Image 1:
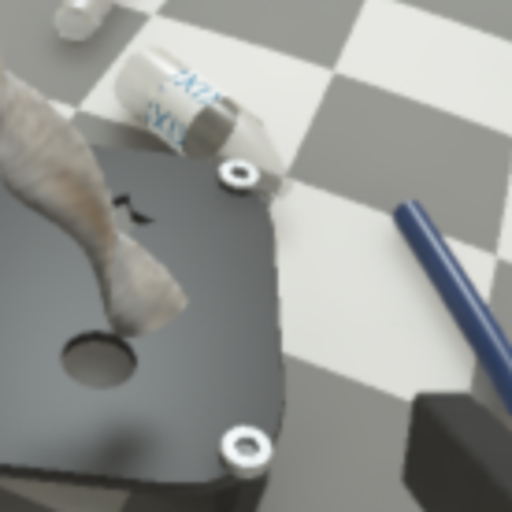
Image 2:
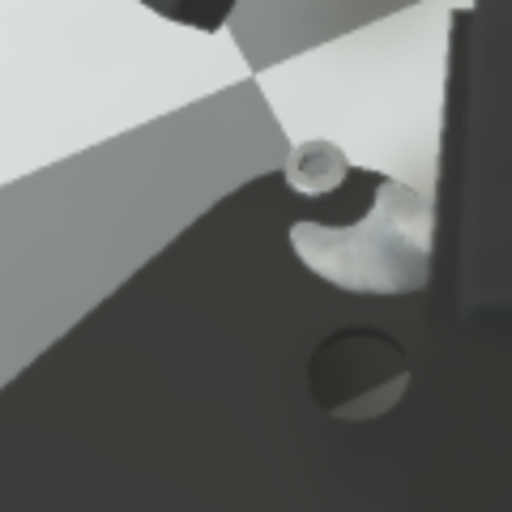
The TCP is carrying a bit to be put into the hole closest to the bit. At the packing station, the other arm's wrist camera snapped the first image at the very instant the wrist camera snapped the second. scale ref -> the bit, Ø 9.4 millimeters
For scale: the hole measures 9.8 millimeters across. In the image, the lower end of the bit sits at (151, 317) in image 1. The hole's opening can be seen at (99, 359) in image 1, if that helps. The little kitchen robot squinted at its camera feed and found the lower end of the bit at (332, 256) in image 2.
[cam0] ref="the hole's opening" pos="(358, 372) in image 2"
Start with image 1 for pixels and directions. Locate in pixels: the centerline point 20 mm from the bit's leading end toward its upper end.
(70, 199)
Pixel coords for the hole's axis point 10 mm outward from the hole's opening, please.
(106, 305)
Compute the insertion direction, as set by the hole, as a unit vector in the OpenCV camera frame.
[-0.04, 0.63, 0.77]
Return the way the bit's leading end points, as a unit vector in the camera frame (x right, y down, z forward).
[0.50, 0.58, 0.64]
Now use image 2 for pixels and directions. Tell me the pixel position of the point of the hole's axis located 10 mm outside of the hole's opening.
(350, 325)
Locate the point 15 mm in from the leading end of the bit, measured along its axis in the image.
(388, 239)
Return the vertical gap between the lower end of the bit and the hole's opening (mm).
12.0
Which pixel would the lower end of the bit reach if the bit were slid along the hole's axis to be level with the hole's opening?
(341, 316)
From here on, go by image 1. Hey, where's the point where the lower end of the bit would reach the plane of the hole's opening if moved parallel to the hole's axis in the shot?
(139, 382)
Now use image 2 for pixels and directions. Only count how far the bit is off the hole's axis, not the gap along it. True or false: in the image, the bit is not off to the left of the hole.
False
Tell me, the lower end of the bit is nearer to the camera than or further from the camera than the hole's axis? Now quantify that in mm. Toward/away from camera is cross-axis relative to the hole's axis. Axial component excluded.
6.2 mm further
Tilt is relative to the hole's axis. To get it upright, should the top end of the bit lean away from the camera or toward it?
away
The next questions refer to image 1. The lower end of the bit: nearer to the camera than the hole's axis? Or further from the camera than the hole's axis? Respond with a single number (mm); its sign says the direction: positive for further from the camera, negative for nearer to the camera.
-2.8
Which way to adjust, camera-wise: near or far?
Far.
